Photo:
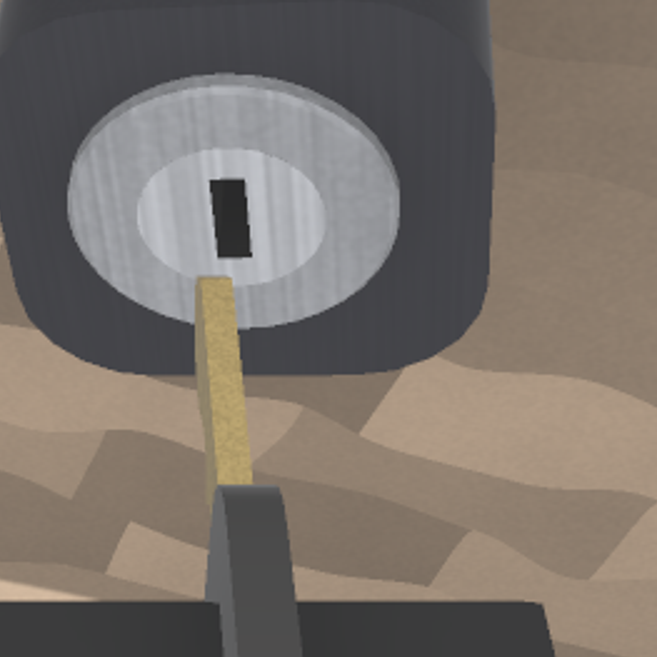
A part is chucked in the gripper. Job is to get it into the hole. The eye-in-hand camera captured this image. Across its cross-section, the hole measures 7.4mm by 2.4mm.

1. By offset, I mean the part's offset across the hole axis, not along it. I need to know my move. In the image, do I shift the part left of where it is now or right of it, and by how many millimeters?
Right of it, 1.0 mm

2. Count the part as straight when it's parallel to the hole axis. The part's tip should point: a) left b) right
b

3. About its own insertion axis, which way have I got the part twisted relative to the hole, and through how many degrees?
Clockwise, through 8 degrees.

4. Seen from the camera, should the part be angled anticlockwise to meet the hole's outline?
Yes

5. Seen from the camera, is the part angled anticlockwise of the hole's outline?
No

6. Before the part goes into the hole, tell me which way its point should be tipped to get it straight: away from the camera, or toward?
Toward

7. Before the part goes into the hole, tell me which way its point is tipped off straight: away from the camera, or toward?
Away

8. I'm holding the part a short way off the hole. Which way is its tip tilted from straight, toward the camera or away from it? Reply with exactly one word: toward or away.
away

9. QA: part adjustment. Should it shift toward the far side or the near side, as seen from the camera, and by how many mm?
Far side, 5.6 mm
